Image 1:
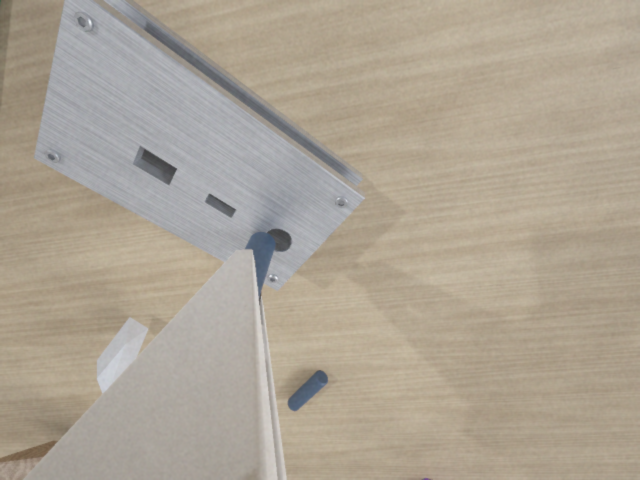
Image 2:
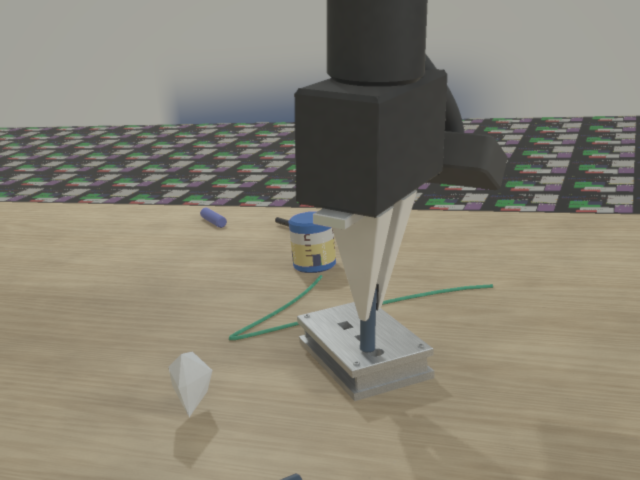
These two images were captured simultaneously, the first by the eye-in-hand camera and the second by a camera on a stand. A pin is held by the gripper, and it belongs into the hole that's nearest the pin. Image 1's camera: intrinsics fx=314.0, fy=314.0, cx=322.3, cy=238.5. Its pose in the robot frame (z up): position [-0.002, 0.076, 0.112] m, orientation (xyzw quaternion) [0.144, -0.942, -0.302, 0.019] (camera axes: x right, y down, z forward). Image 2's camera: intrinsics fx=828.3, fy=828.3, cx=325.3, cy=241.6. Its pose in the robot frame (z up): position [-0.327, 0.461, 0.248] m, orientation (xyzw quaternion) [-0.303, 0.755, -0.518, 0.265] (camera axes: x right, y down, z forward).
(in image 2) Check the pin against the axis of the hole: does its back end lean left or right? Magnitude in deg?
5 deg right
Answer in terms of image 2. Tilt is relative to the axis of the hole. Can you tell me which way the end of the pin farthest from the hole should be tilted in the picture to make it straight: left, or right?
Left
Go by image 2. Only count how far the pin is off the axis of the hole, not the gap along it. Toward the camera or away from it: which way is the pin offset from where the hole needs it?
Away
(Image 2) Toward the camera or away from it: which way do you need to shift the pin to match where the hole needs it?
Toward
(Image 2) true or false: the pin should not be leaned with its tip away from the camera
false
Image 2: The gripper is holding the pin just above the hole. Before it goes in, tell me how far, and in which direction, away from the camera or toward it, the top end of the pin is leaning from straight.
5 degrees, away from the camera
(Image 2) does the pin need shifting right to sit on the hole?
yes
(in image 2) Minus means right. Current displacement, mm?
5 mm
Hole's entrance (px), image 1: (277, 240)
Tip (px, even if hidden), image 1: (262, 242)
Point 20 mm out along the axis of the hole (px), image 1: (266, 278)
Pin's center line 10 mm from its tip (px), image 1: (257, 256)
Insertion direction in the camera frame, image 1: [0.05, -0.57, 0.82]
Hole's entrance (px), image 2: (375, 352)
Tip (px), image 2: (367, 350)
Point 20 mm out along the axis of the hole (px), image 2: (373, 322)
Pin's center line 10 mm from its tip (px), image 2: (367, 334)
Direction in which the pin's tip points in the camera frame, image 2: [-0.01, 0.97, 0.23]
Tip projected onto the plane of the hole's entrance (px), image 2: (367, 351)
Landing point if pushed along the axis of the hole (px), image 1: (263, 241)
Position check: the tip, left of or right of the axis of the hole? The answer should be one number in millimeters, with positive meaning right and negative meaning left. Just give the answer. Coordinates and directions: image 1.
-5
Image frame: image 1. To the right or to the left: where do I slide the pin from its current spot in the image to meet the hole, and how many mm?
To the right, 5 mm
